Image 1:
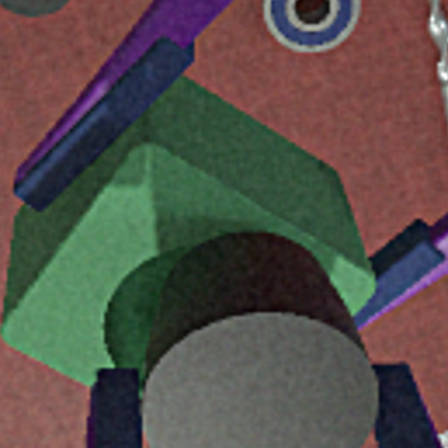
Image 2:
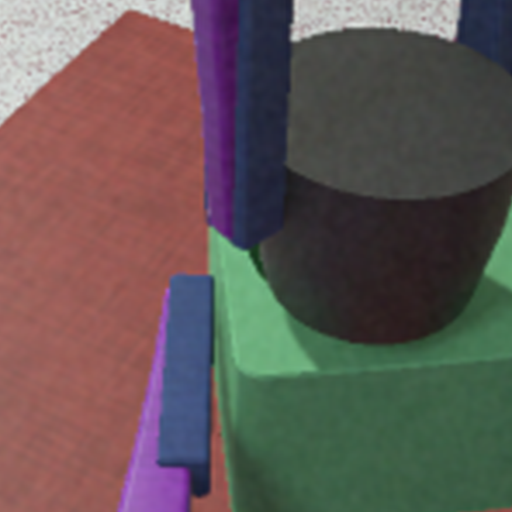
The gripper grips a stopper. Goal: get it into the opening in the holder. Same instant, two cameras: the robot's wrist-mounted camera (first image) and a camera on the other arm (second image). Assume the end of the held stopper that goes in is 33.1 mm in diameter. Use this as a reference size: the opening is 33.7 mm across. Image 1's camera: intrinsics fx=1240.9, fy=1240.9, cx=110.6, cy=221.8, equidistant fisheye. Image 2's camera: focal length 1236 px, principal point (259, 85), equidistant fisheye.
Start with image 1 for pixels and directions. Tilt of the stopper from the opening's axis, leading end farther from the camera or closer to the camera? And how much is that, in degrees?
Closer, 1 degree

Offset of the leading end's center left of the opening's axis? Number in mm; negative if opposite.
-7.8

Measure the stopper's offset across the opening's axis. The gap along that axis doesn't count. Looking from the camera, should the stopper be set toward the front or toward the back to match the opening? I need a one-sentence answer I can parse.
It should be set toward the back.

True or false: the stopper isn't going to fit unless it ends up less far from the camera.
False

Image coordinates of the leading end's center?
(246, 304)

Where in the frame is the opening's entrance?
(202, 328)

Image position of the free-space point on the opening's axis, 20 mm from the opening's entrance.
(211, 402)

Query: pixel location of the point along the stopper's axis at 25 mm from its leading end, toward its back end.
(259, 401)

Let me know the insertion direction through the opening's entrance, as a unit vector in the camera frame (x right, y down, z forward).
[-0.01, -0.51, 0.86]

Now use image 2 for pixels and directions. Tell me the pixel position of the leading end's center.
(370, 268)

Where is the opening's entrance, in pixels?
(364, 237)

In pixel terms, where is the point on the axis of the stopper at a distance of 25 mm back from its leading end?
(388, 118)

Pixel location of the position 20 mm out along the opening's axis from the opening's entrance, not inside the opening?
(377, 127)

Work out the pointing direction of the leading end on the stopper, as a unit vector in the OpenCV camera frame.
[-0.03, 0.82, 0.58]

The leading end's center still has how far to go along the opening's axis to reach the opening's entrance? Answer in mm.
3.9 mm

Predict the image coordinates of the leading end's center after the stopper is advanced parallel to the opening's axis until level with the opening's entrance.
(368, 288)

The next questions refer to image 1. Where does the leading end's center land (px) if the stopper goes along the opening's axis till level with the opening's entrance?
(244, 291)

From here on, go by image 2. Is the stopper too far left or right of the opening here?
right
